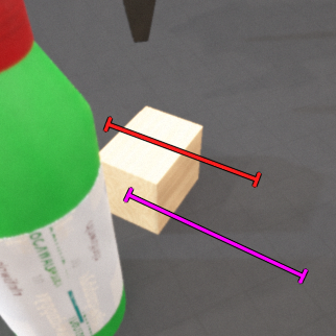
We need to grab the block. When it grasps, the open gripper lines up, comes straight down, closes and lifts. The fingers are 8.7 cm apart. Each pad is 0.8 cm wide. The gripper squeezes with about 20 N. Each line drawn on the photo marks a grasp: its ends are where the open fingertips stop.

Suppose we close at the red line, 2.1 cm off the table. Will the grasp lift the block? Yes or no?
Yes
